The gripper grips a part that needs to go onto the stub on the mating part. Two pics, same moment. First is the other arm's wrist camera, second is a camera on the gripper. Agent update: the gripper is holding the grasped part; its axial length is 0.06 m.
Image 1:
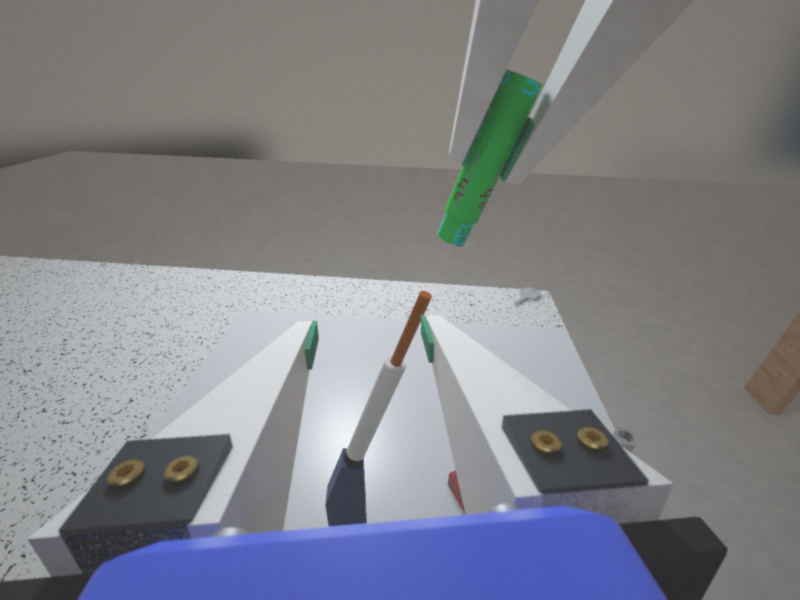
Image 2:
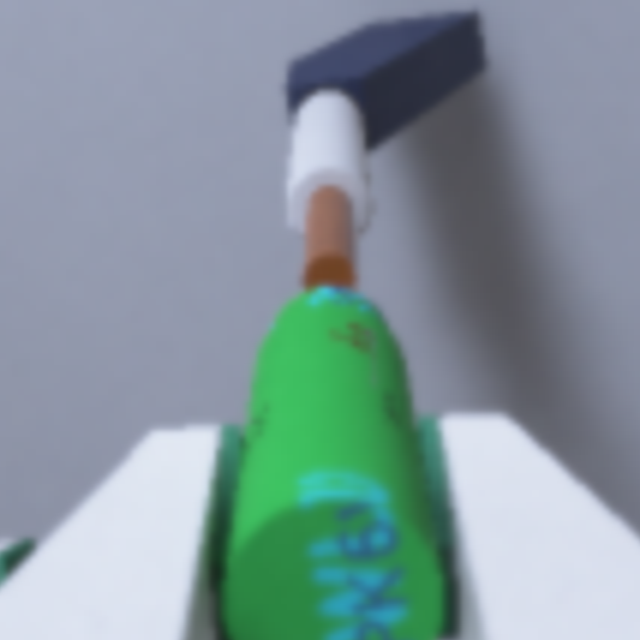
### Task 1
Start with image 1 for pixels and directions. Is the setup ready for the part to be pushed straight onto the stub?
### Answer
Yes. It's lined up and straight, so push it straight on.
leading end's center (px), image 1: [450, 239]
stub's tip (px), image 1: [426, 294]
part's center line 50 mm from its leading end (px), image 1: [508, 109]
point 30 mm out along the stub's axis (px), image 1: [452, 234]
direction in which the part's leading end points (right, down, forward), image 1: [-0.33, 0.80, 0.50]
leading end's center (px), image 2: [330, 347]
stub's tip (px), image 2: [330, 279]
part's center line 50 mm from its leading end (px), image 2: [333, 543]
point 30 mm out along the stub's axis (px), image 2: [330, 353]
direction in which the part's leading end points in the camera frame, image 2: [-0.09, -0.28, 0.96]
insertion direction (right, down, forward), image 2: [-0.09, -0.27, 0.96]
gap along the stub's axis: 2.77 cm
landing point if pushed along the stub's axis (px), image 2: [330, 280]
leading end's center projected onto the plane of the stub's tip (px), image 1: [426, 294]
